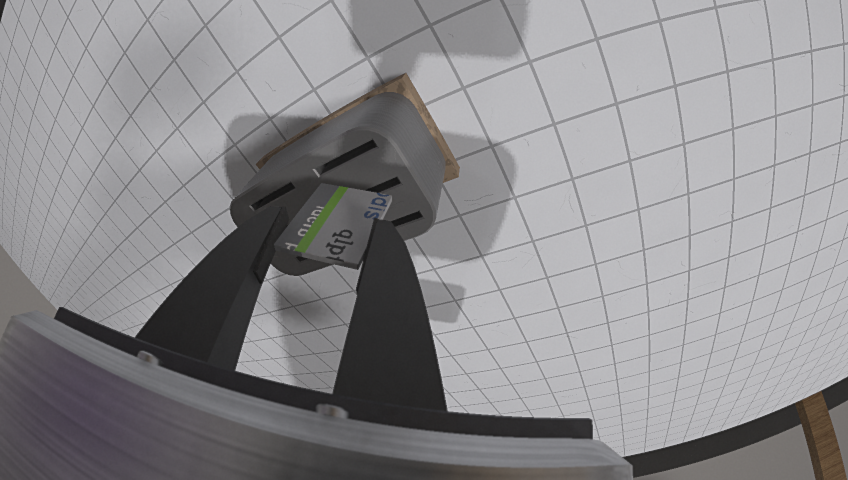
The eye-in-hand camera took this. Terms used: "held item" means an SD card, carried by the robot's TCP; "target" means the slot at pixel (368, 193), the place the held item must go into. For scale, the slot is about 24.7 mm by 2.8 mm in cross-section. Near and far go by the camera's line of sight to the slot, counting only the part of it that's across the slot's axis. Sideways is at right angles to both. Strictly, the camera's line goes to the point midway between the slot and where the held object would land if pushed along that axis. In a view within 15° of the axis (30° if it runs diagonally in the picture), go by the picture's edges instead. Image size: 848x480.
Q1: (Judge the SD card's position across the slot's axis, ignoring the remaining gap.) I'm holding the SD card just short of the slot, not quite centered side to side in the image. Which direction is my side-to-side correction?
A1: Rightward.

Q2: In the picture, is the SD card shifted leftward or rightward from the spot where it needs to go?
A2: It's shifted leftward.

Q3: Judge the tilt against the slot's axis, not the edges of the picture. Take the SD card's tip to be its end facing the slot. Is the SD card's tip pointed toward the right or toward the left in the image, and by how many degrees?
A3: Toward the right, 4°

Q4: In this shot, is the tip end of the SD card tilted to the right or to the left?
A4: It's tilted to the right.

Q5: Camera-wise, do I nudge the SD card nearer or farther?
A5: farther

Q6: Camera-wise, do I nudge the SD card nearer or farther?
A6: farther

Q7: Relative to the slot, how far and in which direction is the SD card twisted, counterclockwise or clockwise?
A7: It's twisted 34° clockwise.
